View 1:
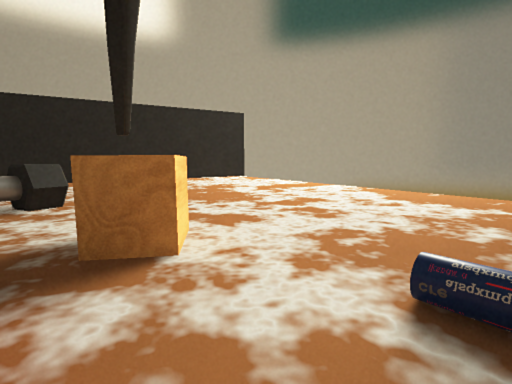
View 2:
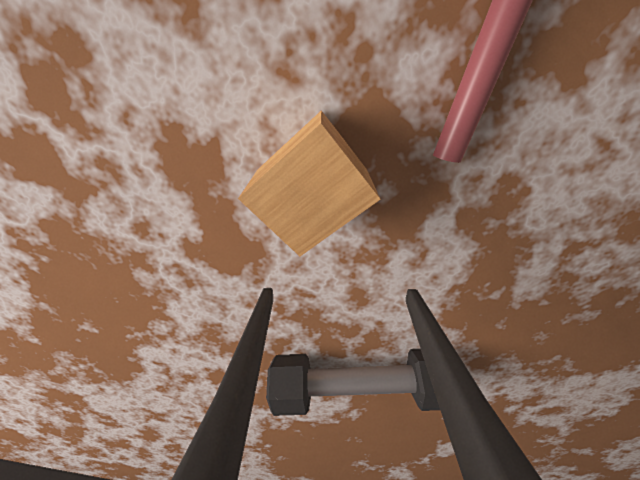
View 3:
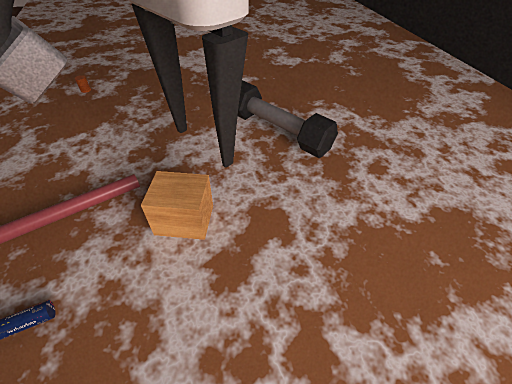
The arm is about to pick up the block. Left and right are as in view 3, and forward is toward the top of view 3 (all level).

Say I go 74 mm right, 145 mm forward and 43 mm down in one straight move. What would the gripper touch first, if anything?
The dumbbell
